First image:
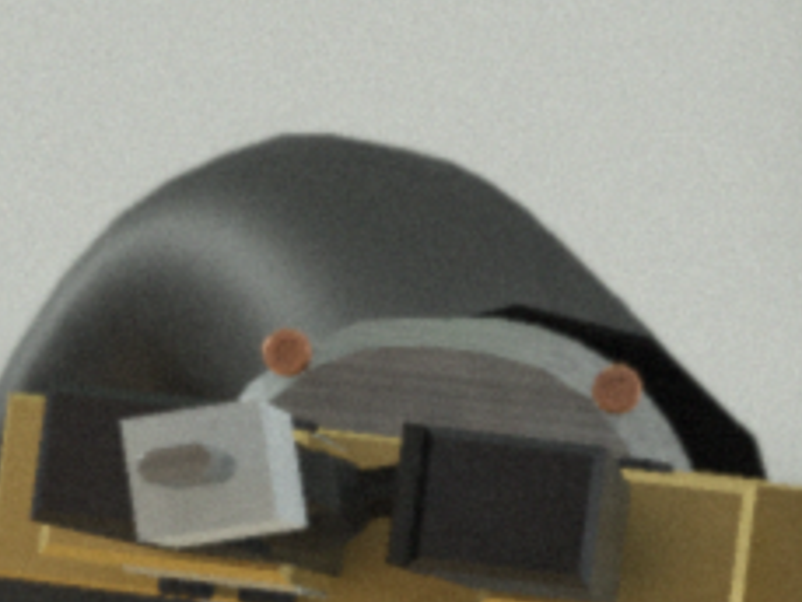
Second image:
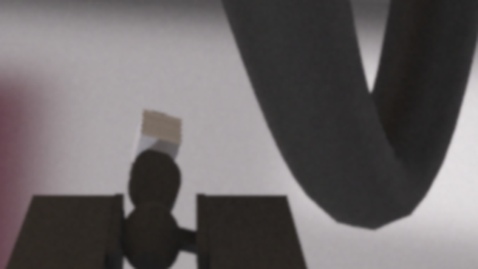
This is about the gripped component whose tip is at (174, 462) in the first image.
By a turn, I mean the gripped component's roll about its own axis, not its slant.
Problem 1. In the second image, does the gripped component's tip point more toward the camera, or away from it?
Away

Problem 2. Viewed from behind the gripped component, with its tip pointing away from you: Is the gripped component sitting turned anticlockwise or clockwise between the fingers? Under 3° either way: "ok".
Clockwise

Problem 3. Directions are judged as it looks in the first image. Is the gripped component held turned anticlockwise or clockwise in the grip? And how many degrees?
Anticlockwise, 16°

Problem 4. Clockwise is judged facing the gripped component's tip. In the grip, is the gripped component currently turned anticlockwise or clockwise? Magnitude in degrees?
Anticlockwise, 16°
